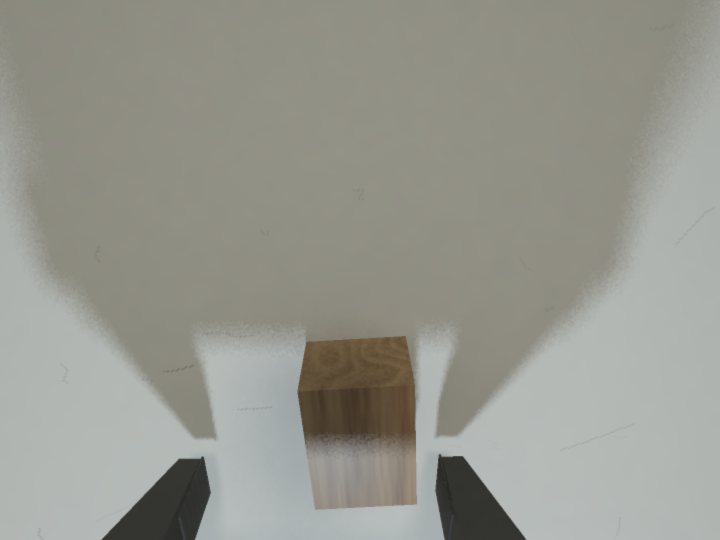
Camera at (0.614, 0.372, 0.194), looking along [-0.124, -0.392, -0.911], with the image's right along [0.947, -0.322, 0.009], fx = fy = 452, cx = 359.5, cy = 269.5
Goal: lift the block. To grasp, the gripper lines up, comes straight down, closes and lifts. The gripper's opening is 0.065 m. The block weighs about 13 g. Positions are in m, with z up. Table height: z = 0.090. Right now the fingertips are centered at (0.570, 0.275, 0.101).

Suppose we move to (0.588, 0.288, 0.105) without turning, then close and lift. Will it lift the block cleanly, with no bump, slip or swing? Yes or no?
Yes
